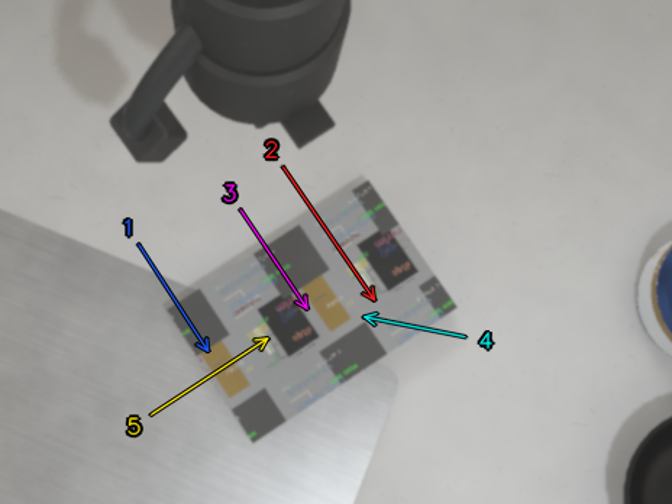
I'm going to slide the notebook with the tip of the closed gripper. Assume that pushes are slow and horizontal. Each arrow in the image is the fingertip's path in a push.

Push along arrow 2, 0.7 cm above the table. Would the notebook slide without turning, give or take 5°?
No.

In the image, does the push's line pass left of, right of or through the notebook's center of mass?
Right of it

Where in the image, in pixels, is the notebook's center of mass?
(311, 309)

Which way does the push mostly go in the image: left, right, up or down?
down

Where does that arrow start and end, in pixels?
From (283, 166) to (374, 299)
